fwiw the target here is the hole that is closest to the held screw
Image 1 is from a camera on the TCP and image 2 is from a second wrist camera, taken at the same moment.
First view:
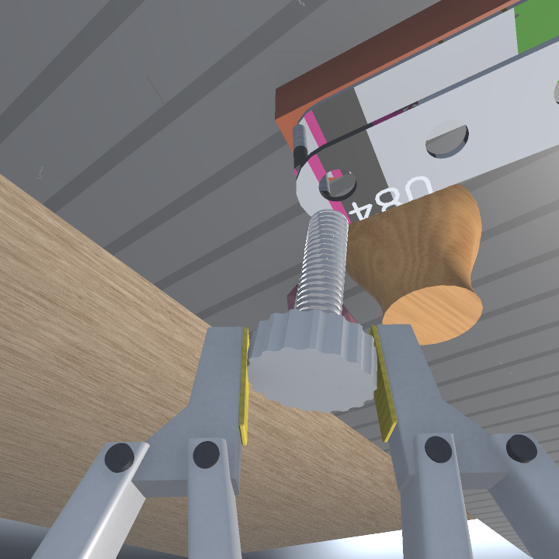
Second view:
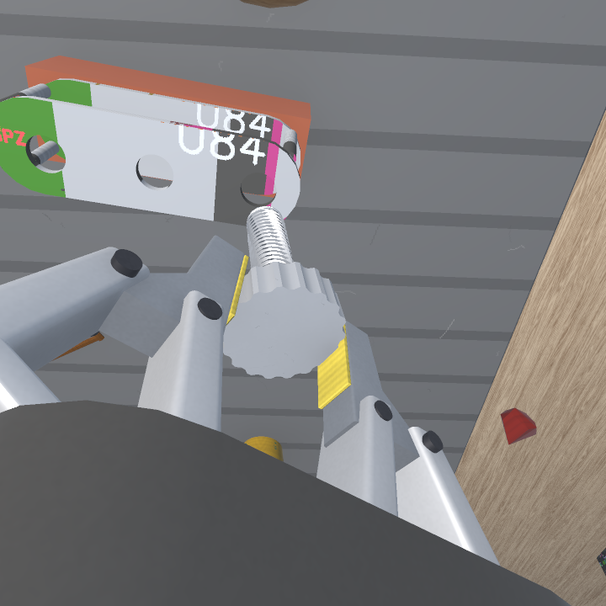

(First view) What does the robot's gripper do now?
Swing the held screw's tail end 9 degrees right, pivoting on its tip. Move the held screw 4 mm right and 1 mm away from the camera. Then slide it straight in.
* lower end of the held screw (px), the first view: (329, 223)
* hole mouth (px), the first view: (337, 185)
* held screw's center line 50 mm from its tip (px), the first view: (309, 373)
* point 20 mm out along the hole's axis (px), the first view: (344, 224)
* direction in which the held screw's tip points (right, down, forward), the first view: [0.16, -0.75, 0.65]
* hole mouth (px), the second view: (258, 190)
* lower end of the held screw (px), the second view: (265, 222)
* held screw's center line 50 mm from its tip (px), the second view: (283, 329)
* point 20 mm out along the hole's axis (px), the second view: (253, 214)
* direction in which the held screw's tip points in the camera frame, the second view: [-0.15, -0.63, 0.76]
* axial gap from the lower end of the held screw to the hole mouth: 20 mm
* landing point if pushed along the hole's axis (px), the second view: (269, 197)
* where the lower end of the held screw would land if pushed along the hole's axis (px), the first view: (324, 185)
